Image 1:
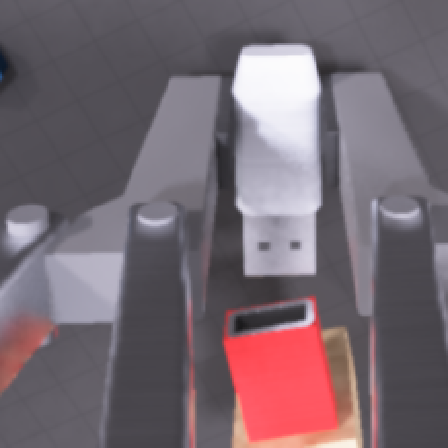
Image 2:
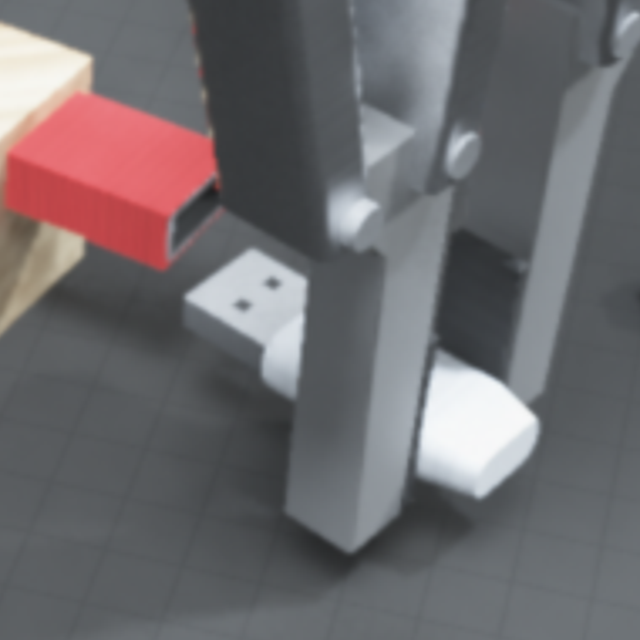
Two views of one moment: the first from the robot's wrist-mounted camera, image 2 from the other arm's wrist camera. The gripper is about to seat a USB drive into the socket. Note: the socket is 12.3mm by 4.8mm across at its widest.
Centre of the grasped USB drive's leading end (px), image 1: (280, 268)
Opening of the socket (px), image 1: (270, 318)
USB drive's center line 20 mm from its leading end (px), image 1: (278, 162)
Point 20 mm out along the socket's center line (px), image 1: (246, 214)
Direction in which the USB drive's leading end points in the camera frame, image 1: [0.01, 0.96, 0.27]
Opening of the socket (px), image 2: (199, 209)
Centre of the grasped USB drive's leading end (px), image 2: (216, 286)
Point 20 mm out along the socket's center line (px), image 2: (358, 270)
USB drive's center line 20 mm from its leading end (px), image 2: (358, 370)
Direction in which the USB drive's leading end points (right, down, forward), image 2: [-0.74, -0.43, 0.51]
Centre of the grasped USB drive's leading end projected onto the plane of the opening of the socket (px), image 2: (184, 273)
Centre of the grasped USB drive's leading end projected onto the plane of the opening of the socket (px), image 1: (284, 288)

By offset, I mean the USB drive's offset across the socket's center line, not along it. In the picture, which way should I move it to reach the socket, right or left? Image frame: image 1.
left

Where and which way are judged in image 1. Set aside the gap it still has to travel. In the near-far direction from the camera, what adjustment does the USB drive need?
Move it nearer the camera.

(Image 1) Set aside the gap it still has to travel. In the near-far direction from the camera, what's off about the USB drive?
It's too far from the camera.

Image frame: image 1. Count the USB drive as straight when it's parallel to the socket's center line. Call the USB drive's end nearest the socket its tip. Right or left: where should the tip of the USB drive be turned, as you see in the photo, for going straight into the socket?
right

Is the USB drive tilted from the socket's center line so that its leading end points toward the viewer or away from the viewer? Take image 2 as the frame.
Away

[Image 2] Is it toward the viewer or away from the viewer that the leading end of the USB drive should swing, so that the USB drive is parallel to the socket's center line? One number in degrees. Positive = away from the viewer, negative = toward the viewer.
-6
